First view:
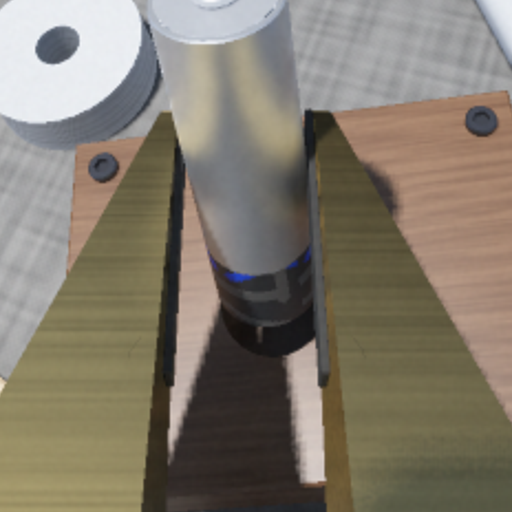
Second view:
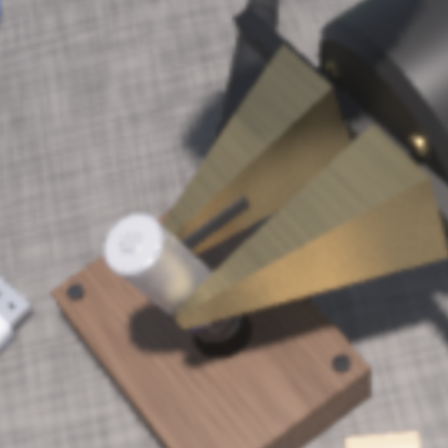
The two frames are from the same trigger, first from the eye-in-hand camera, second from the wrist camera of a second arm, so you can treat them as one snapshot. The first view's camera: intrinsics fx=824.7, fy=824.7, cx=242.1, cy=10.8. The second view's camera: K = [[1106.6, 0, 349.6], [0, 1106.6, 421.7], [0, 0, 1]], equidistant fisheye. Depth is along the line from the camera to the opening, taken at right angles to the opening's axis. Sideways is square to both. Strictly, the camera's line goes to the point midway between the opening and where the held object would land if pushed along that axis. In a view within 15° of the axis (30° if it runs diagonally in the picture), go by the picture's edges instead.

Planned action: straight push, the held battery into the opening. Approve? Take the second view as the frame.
Not yet. Swing the held battery's tail end 16 deg right and 3 deg to the far side, pivoting on its leading end. Then guide it straight in.
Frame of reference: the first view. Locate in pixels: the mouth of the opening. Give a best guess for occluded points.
(273, 299)
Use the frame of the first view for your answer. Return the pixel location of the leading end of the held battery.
(268, 280)
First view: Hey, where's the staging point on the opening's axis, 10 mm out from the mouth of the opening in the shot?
(263, 278)
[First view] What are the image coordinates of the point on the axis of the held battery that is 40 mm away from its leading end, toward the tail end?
(229, 67)
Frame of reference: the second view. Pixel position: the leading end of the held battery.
(216, 315)
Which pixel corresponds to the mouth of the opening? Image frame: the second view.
(221, 332)
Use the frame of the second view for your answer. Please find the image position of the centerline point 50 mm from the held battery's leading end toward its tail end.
(132, 243)
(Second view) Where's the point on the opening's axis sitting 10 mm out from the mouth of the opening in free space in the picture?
(217, 315)
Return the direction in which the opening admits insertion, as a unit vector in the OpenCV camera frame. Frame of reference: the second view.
[0.01, 0.36, 0.93]
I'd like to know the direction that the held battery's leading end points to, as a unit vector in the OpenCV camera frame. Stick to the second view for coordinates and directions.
[0.26, 0.22, 0.94]
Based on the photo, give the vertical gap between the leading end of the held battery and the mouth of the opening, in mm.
8.9 mm
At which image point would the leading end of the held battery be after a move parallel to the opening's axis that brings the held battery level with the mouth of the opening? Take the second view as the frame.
(220, 330)
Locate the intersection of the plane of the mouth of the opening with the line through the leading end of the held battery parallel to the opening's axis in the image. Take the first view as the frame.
(277, 299)
